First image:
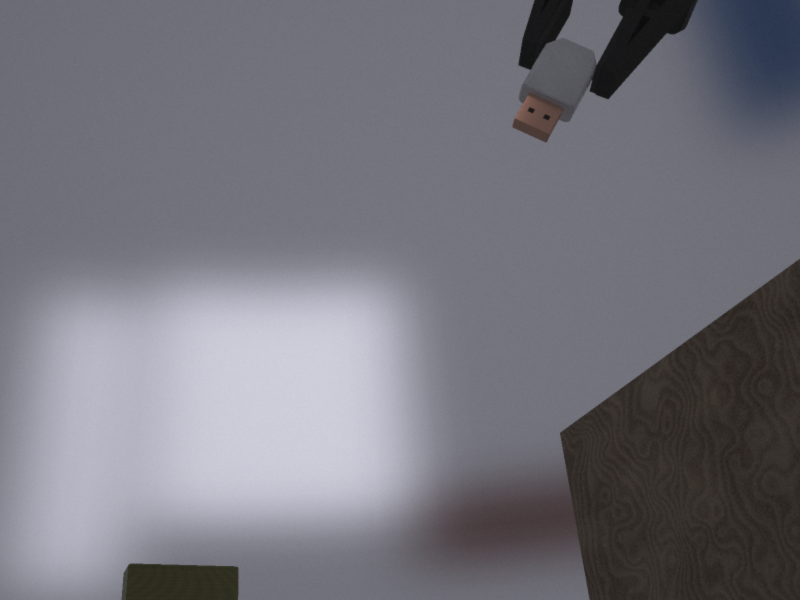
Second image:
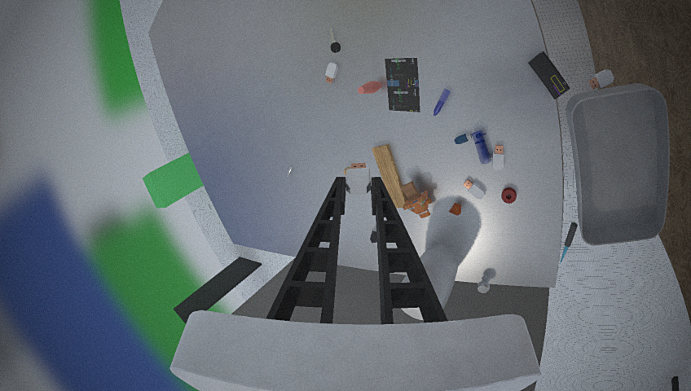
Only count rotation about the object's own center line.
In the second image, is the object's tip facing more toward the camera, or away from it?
away
